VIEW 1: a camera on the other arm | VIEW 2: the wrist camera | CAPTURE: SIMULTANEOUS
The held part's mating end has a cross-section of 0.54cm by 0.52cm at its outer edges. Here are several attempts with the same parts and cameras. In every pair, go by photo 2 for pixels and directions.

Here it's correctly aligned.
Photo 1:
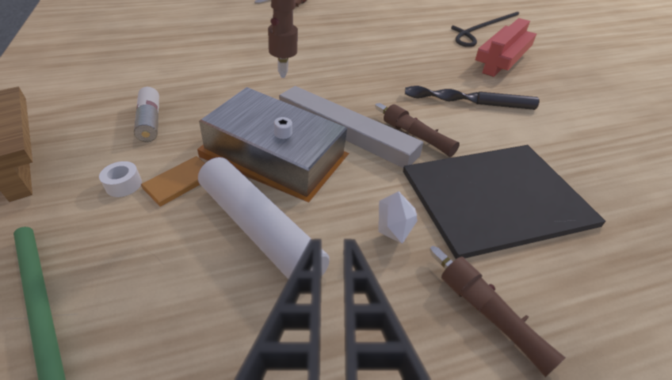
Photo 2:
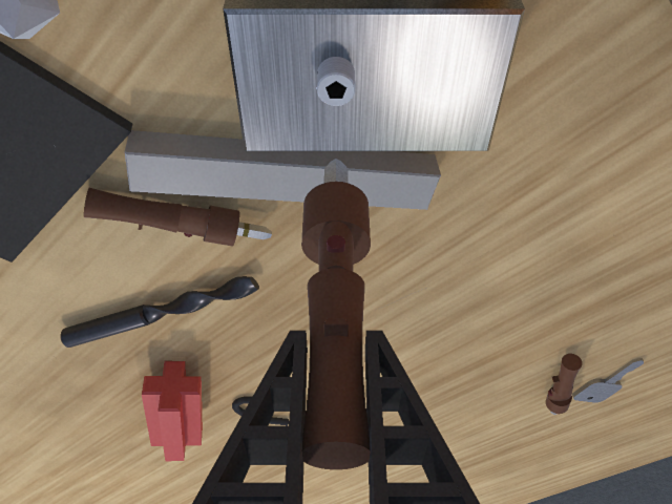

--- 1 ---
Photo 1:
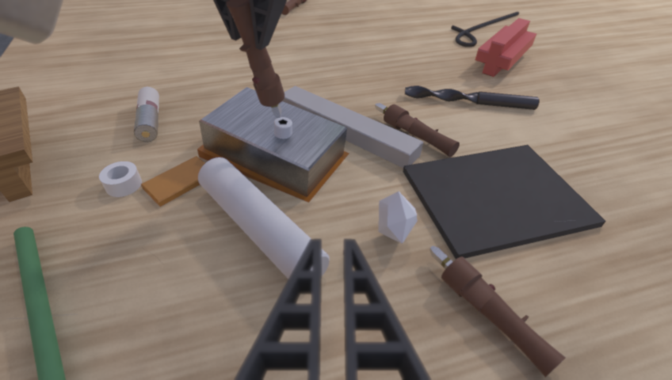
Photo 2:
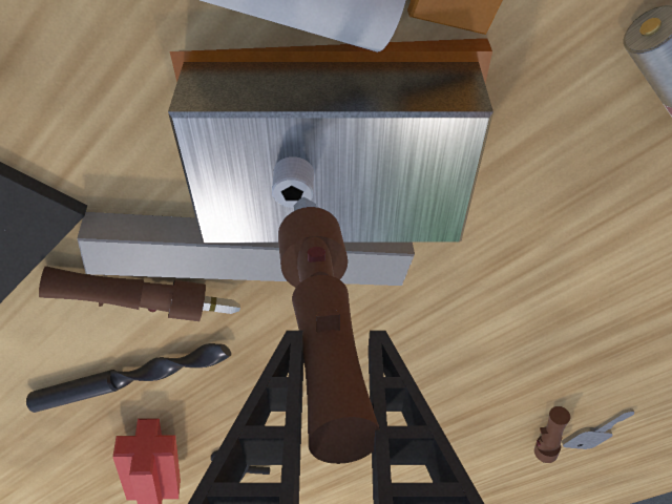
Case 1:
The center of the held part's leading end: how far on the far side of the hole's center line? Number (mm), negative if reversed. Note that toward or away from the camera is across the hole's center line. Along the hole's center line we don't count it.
-0.4

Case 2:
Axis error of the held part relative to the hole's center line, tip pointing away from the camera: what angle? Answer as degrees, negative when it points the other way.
14

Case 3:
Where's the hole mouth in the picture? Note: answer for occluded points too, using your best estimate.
(292, 194)

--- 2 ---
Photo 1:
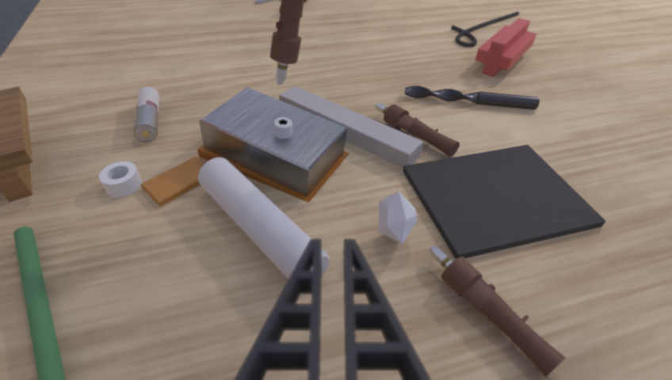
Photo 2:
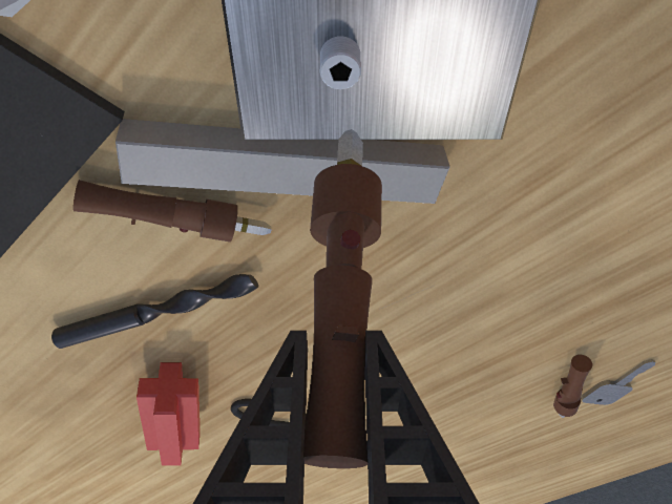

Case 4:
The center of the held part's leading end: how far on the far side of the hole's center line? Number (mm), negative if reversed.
0.0

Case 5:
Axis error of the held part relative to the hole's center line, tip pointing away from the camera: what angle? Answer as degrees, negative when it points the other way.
-11

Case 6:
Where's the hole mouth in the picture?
(340, 72)
